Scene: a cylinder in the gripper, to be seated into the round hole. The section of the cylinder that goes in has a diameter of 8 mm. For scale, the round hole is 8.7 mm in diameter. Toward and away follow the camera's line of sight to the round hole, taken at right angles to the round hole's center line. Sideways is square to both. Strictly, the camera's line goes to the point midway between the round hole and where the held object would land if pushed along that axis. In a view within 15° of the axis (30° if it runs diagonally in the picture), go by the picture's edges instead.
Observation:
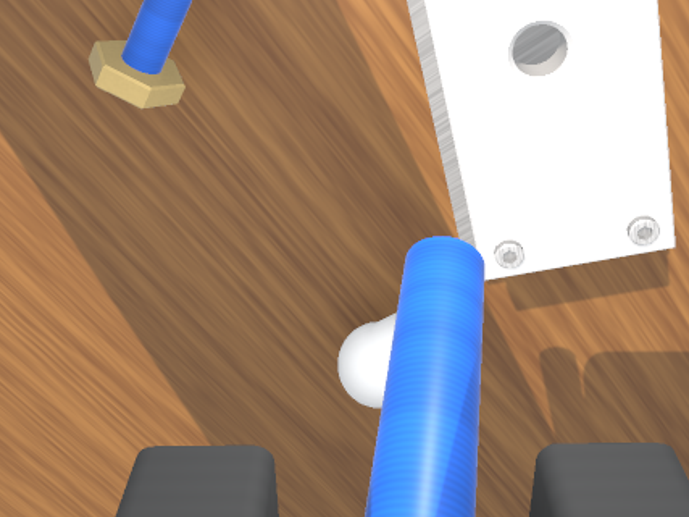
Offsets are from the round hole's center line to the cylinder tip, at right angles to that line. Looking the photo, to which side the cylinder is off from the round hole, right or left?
Left
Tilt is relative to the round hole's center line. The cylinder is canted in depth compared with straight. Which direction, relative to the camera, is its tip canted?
Toward the camera
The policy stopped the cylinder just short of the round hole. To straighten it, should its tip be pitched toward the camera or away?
Its tip should be pitched away from the camera.
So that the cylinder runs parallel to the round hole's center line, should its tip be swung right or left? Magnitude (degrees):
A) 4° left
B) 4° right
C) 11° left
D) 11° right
C
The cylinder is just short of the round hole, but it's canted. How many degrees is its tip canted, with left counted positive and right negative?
-11°
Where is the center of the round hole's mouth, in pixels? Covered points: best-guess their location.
(540, 52)
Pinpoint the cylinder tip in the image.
(444, 265)
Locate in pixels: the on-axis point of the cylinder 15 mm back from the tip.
(431, 394)
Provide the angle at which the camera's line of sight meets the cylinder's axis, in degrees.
46
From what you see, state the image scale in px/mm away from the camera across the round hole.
6.0
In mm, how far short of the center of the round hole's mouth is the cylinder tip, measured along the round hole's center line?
49.7 mm
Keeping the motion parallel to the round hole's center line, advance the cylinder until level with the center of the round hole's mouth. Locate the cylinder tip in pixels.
(425, 89)
